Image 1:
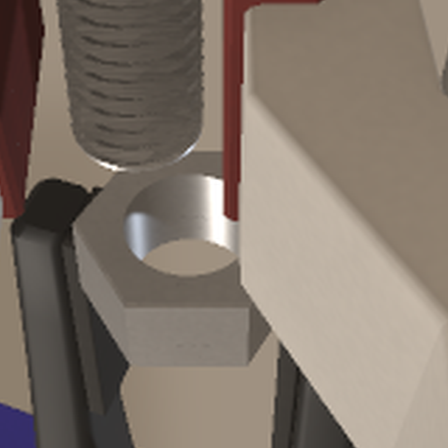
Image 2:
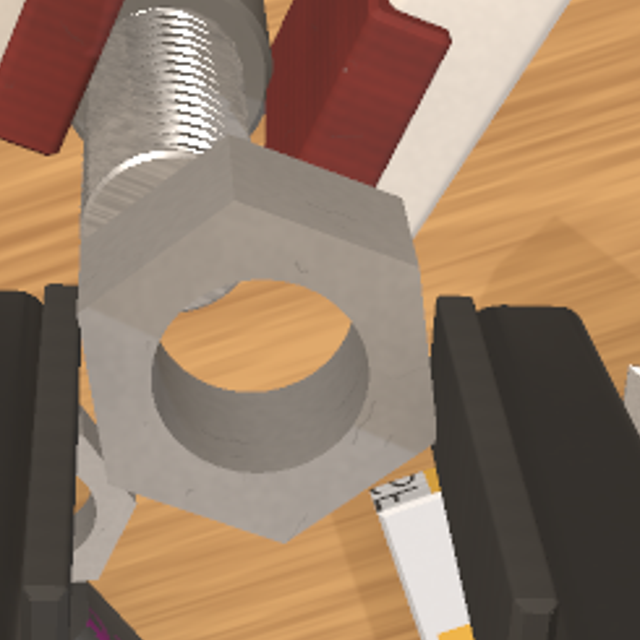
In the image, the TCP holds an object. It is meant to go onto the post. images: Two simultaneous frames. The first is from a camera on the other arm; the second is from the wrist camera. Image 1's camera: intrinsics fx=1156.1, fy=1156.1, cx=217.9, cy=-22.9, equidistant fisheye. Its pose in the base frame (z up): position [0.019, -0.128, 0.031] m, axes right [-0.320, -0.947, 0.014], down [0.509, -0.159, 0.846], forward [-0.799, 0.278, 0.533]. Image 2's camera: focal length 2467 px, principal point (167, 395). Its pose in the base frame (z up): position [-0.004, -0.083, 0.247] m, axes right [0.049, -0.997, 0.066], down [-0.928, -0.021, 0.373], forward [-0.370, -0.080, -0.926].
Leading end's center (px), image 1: (188, 223)
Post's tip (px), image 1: (138, 126)
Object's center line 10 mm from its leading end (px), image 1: (190, 285)
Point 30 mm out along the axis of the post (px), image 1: (152, 317)
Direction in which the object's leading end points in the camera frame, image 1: [0.00, -0.78, -0.62]
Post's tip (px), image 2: (169, 235)
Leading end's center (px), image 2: (252, 301)
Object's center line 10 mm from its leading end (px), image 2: (260, 376)
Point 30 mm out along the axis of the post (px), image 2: (176, 461)
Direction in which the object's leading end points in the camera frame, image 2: [-0.01, -0.46, 0.89]
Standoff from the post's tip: 11.0 mm
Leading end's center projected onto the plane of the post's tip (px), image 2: (245, 228)
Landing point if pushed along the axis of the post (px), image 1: (186, 144)
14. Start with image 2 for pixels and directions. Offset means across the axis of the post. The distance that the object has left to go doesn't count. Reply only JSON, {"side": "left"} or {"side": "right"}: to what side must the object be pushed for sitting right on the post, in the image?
{"side": "left"}
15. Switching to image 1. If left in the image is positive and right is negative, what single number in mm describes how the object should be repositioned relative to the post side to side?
+4.2 mm
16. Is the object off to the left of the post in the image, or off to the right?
It's off to the right.
